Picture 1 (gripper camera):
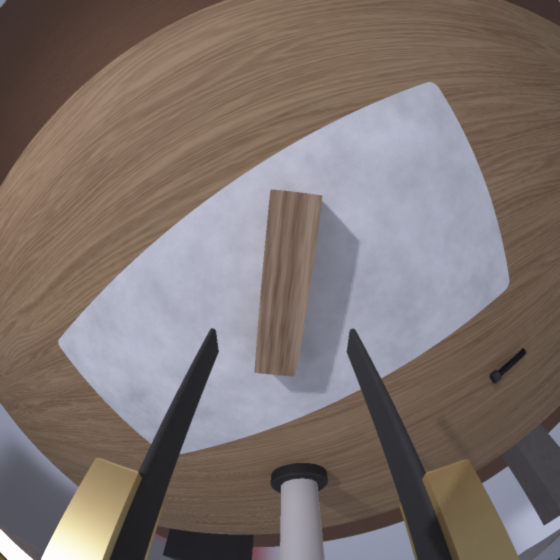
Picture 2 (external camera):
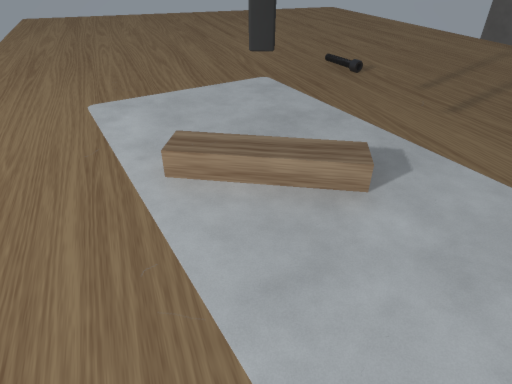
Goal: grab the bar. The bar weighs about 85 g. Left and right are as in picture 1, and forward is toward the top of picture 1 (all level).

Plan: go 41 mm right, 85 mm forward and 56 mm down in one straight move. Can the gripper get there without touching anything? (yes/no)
yes
